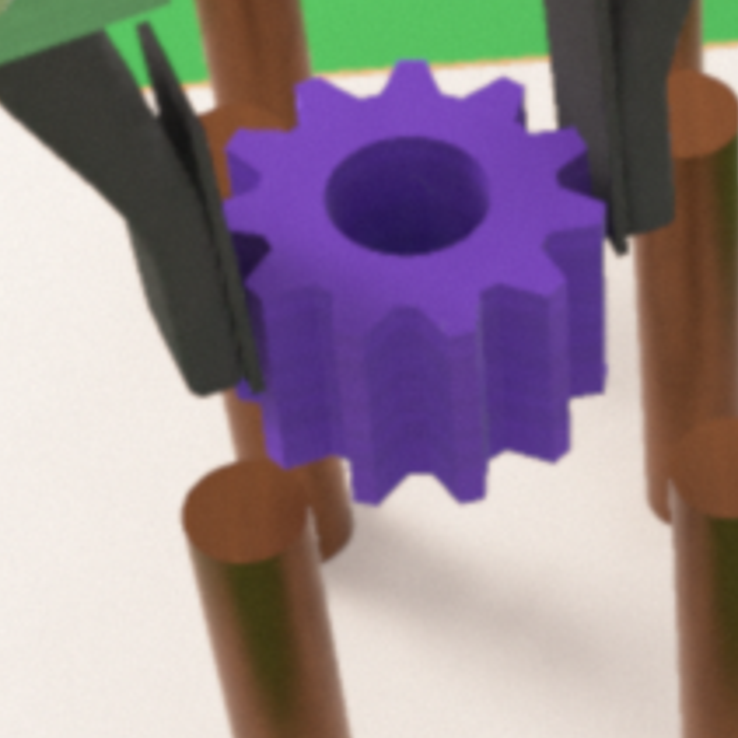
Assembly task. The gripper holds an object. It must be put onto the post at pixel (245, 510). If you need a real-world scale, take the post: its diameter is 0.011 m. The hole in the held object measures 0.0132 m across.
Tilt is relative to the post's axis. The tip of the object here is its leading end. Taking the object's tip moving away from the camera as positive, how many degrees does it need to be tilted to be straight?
2°
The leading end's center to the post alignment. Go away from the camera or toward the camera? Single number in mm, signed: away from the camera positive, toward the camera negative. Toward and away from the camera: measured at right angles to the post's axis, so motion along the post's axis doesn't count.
-3
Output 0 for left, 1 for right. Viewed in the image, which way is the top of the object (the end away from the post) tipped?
1
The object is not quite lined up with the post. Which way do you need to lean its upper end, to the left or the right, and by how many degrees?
To the left, 2°
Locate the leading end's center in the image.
x=422, y=367
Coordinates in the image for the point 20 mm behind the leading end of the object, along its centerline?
x=408, y=198
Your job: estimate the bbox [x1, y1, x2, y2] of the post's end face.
[180, 459, 309, 562]
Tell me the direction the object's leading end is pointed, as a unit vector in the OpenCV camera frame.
[-0.06, 0.60, 0.80]
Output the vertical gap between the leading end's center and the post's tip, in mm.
12 mm
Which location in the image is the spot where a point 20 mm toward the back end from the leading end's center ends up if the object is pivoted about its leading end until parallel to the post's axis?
x=401, y=206
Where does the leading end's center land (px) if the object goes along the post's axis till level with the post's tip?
x=434, y=456
